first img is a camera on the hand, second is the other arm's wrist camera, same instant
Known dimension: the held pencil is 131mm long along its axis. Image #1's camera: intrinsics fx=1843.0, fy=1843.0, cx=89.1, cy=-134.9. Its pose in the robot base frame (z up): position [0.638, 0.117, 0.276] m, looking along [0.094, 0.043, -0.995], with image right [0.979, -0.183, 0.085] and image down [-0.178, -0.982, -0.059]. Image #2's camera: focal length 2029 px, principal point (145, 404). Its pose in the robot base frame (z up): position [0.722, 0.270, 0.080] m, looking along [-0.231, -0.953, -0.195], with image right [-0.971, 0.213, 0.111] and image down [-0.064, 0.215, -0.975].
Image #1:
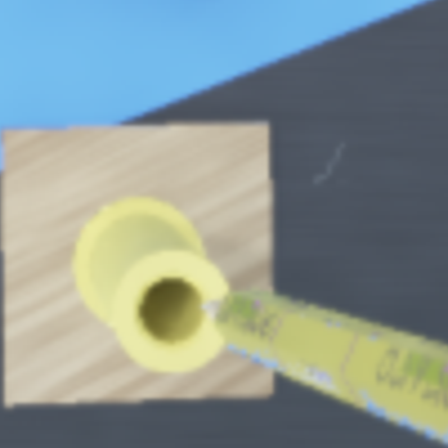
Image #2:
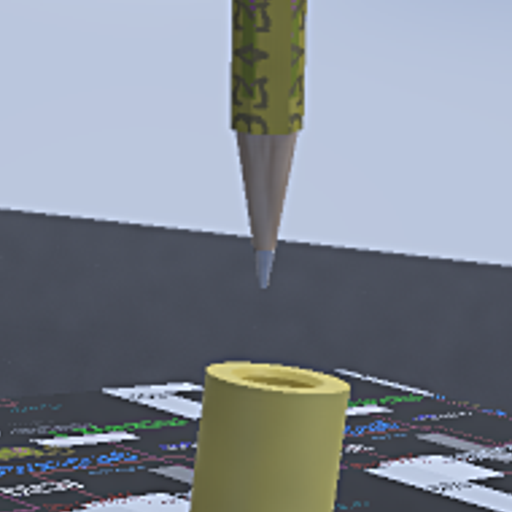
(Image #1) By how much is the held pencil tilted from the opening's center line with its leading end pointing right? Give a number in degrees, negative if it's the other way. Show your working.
Leading end at (207, 306)
50 mm back along its center line: (342, 355)
If it were straight, that would be at (286, 401)
The difference has a component of 57.0 px right
At about 10.5 px/mm, that's 57.0 / 10.5 = 5.4 mm
Its tail end leans asin(5.4 / 50) = 6° that way, so its leading end points left
Answer: -6
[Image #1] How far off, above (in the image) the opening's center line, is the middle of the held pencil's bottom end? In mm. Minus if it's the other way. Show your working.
Leading end at (207, 306), opening at (173, 311)
Gap along the axis ≈ 9.6 mm
Pushed straight in, it lands at (196, 292)
Its miss has a component of 18.6 px up in the image
Scale that way ≈ 8.05 px/mm
Offset = 18.6 / 8.05 = 2.3 mm
Answer: +2.3
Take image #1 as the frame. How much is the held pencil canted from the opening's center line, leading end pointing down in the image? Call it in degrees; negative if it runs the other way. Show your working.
Leading end at (207, 306)
50 mm back along its center line: (342, 355)
If it were straight, that would be at (286, 401)
The difference has a component of 44.1 px up in the image
At about 10.8 px/mm, that's 44.1 / 10.8 = 4.1 mm
Its tail end leans asin(4.1 / 50) = 5° that way, so its leading end points down in the image
Answer: +5
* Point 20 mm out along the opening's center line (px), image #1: (195, 343)
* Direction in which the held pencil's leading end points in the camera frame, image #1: [-0.19, 0.14, 0.97]
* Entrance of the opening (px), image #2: (277, 377)
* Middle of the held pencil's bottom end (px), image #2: (263, 287)
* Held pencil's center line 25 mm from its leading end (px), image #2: (268, 40)
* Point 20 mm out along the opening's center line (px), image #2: (301, 187)
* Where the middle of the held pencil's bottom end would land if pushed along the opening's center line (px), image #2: (252, 378)
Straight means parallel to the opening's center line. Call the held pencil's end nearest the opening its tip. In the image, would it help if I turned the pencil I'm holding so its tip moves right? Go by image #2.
No
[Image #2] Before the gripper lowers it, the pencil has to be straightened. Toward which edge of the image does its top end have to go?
Right
